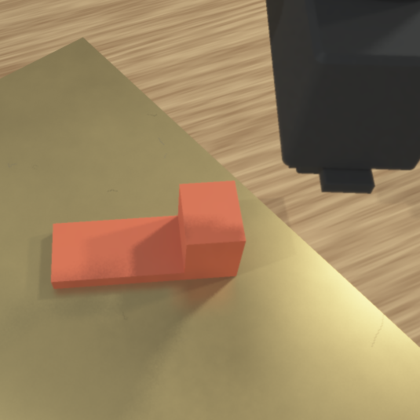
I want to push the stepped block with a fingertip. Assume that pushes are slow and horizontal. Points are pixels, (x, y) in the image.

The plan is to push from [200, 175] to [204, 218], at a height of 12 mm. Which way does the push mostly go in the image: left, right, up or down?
down

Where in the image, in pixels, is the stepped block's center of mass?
[175, 238]

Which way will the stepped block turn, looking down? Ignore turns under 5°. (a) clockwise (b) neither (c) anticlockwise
a
